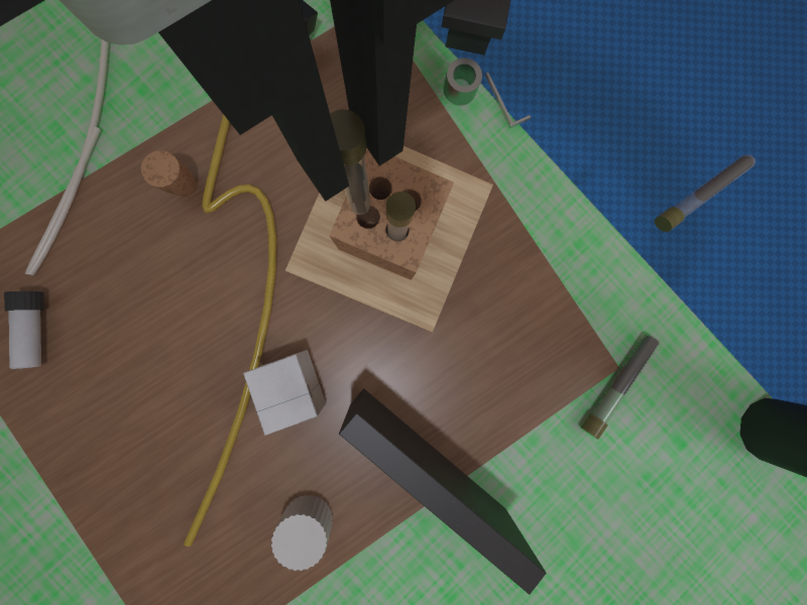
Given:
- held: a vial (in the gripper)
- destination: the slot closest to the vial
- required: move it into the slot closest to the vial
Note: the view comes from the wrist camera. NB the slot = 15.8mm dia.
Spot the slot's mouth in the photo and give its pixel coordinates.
(368, 216)
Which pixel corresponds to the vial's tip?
(360, 204)
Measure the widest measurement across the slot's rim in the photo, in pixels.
23
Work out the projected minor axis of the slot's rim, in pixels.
23
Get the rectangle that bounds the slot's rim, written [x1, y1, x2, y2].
[356, 205, 379, 228]
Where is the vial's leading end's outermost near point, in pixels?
(361, 213)
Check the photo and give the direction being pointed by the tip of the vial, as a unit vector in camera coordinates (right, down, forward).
[-0.05, 0.04, 1.00]
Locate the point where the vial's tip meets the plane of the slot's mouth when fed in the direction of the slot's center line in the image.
(361, 211)
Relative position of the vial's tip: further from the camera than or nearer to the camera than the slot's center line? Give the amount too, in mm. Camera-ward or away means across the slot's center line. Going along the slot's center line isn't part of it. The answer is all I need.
4.6 mm further
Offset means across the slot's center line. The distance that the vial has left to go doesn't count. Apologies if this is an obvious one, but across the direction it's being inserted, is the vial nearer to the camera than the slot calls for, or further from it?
further
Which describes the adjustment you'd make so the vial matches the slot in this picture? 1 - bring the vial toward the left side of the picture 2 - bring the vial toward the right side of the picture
2
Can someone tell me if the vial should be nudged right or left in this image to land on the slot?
It should be nudged right.
